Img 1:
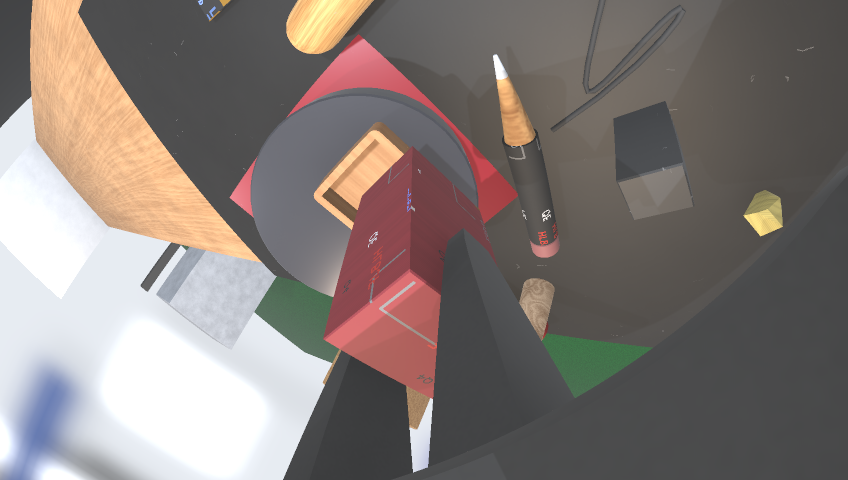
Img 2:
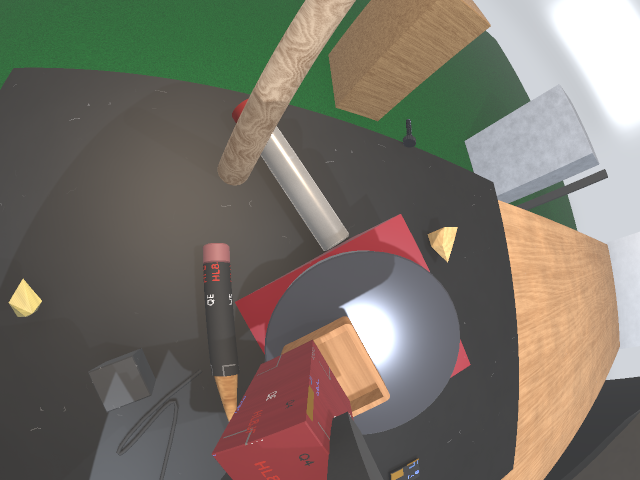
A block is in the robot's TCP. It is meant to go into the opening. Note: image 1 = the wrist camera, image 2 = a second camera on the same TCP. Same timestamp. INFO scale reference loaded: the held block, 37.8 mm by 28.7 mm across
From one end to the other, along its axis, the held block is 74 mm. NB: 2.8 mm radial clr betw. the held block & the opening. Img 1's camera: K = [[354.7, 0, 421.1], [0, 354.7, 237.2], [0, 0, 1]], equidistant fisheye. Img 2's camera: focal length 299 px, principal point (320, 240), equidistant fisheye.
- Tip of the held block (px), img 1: (421, 202)
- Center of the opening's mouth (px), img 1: (385, 202)
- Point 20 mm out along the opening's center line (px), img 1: (381, 225)
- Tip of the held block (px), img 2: (305, 383)
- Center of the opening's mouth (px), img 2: (336, 380)
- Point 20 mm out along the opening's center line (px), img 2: (338, 398)
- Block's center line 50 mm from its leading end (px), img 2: (299, 441)
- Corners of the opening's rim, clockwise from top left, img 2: (285, 360), (346, 330), (383, 396), (326, 423)
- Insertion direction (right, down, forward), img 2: [0.00, 0.02, 1.00]
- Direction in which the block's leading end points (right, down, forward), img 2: [0.00, 0.05, 1.00]
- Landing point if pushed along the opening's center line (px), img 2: (306, 378)
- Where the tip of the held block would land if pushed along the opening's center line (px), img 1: (421, 195)
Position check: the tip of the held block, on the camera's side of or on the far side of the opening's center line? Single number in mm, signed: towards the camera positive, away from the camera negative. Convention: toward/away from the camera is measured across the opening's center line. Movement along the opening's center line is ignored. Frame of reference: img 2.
1.5
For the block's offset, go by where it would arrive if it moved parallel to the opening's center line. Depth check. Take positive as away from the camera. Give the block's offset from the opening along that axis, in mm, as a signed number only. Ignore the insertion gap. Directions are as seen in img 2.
-1.5
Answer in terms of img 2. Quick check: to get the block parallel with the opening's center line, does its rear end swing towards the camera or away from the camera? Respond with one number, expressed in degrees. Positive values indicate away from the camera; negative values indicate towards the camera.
2
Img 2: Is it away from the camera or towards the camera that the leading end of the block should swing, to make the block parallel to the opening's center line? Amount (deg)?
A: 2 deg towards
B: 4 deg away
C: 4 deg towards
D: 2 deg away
A
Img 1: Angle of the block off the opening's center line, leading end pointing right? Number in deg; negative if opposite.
-1
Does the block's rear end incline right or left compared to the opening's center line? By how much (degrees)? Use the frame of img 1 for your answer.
Right, 1 deg
